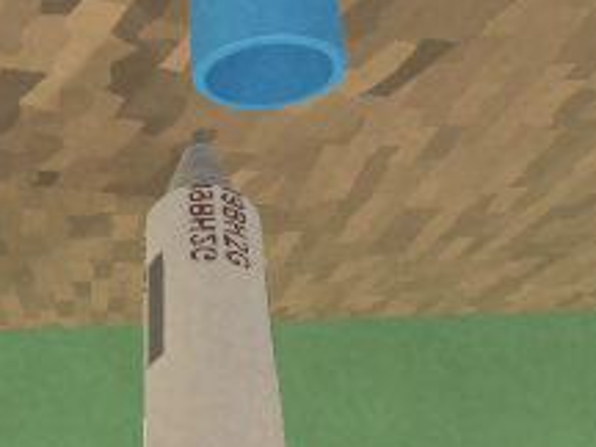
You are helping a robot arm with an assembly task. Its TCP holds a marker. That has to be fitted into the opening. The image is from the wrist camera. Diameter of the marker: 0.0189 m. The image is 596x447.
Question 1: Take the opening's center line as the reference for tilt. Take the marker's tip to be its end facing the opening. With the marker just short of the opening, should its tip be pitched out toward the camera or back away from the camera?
Out toward the camera
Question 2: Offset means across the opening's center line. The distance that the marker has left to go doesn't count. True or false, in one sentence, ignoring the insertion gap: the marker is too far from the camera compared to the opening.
True, it is too far from the camera.
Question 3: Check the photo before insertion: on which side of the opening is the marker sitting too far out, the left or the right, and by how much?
The left, 13 mm
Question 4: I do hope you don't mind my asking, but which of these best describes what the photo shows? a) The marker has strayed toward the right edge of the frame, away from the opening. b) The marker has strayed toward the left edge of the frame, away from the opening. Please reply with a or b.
b
